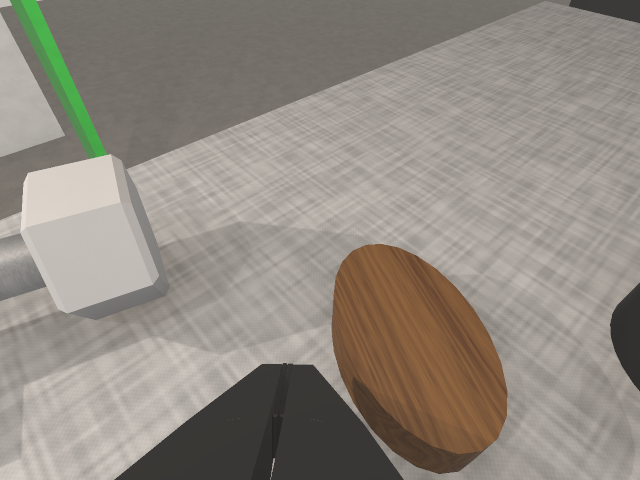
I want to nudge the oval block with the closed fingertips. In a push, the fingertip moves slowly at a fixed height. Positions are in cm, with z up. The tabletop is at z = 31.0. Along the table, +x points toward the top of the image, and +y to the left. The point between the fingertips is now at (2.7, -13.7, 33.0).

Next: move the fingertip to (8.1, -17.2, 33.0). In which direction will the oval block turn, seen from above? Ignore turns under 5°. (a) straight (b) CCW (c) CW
c
